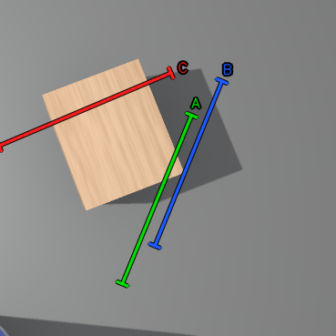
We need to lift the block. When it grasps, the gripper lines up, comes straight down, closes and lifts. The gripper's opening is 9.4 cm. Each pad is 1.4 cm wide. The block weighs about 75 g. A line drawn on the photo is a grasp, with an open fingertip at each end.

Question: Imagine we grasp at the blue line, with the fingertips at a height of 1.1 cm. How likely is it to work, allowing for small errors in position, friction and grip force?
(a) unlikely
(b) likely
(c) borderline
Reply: a
